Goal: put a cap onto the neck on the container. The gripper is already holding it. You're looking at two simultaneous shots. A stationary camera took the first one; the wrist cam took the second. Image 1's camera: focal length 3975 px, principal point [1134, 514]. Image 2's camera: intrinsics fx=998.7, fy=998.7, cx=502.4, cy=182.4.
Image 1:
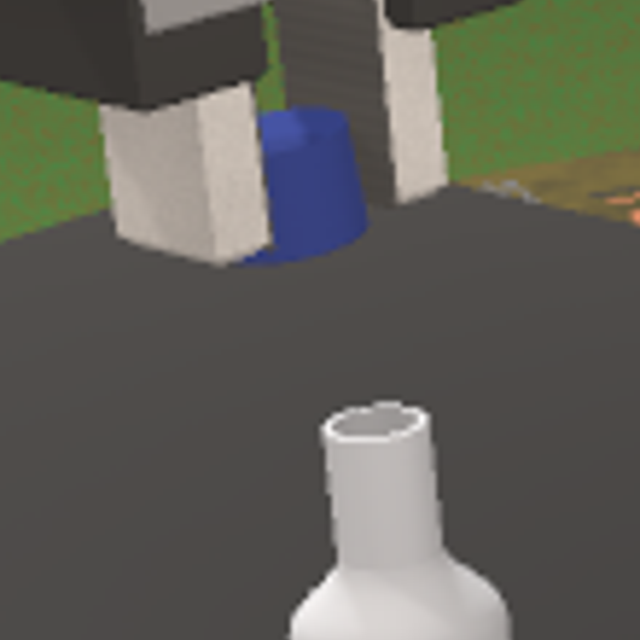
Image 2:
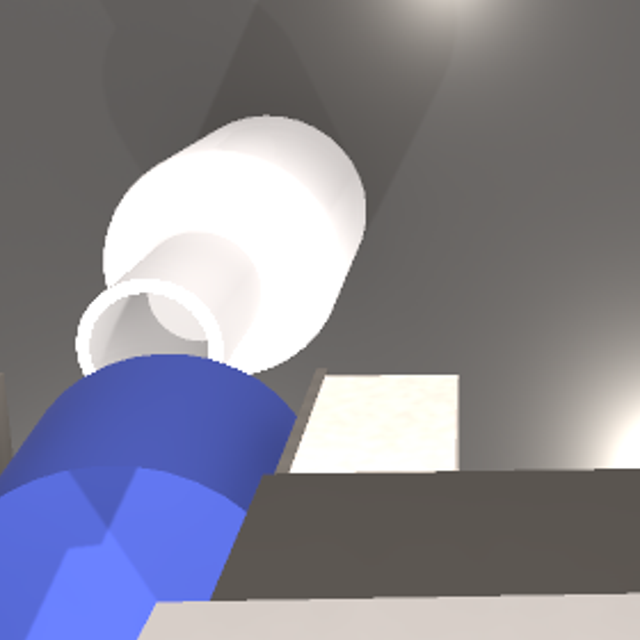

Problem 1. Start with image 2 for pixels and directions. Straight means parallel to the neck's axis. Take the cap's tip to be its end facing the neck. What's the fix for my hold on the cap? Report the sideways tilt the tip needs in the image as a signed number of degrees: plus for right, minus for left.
4°
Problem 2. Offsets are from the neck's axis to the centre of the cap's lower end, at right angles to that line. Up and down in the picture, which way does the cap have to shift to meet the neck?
Down
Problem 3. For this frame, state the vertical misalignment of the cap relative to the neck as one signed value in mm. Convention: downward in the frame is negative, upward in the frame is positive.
+1.1 mm
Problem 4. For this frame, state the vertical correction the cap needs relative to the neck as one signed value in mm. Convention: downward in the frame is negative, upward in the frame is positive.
-1.1 mm
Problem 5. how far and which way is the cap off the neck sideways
9.8 mm right
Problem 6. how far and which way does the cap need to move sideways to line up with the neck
9.8 mm left
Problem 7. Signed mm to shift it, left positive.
9.8 mm
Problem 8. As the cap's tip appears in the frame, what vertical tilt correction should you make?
Tip tilted down
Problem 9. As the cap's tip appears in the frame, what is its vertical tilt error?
Tip tilted up
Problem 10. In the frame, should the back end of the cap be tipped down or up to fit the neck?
up
